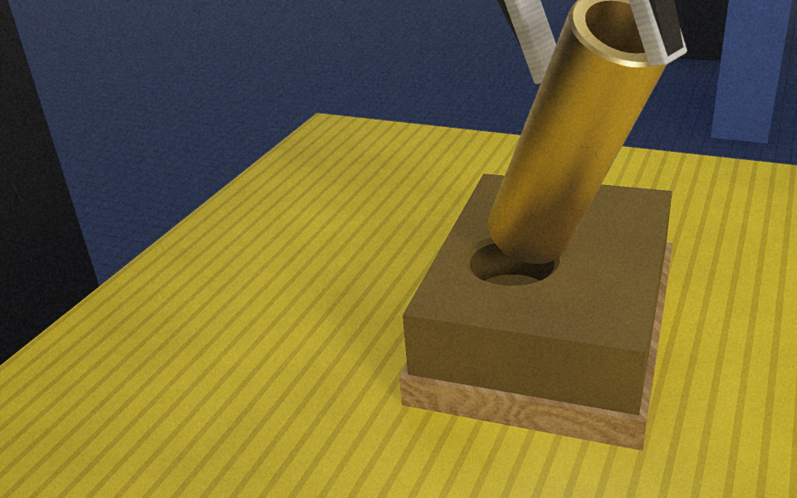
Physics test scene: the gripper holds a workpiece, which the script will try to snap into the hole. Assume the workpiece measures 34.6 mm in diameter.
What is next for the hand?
Tilt the workpiece's upper end 15° left and 21° away from the camera, pivoting on its tip. Shift the workpiece 6.8 mm left and 6.0 mm towards the camera. Then slide it straight in.
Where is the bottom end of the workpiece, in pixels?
[528, 229]
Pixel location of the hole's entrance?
[511, 258]
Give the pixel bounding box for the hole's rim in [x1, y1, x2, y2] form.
[469, 237, 554, 282]
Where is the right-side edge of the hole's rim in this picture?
[554, 259]
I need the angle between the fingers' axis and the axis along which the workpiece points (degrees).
47
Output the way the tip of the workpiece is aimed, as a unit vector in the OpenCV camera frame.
[-0.16, 0.58, 0.80]
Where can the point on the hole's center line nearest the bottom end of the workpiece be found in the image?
[511, 236]
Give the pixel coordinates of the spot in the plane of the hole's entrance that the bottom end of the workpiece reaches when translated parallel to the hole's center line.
[528, 251]
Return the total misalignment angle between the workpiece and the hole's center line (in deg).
26
